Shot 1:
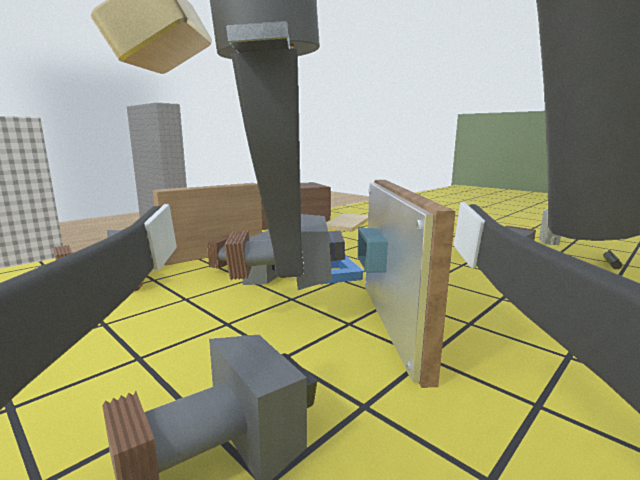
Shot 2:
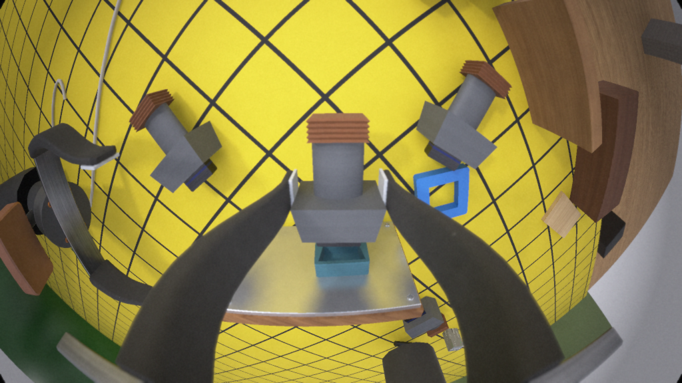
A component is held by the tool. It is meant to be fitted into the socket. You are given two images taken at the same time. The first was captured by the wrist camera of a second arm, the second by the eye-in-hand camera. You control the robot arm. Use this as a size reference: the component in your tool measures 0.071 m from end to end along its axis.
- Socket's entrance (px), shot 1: (362, 249)
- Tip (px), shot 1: (343, 245)
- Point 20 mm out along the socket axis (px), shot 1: (330, 249)
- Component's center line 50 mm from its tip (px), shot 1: (263, 252)
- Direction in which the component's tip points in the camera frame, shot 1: [1.00, -0.09, 0.03]
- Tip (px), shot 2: (338, 240)
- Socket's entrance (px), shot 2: (341, 251)
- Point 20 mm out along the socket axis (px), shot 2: (340, 226)
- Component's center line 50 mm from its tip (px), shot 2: (338, 157)
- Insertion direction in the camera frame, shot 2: [0.03, 0.87, 0.49]
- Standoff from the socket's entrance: 12 mm
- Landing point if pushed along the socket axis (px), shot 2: (339, 255)
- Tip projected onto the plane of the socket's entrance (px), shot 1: (362, 244)

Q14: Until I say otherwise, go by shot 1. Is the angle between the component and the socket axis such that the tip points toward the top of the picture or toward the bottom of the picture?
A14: Up

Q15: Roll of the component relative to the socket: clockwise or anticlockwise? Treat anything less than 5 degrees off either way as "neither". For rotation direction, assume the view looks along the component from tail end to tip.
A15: neither

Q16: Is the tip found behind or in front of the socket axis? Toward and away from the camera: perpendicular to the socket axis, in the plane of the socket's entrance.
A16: In front

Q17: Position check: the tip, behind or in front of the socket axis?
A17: In front

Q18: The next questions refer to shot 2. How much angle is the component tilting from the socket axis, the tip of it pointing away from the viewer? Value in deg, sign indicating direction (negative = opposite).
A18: -5

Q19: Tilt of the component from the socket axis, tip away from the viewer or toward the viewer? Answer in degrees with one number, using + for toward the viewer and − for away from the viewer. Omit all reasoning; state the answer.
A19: +5
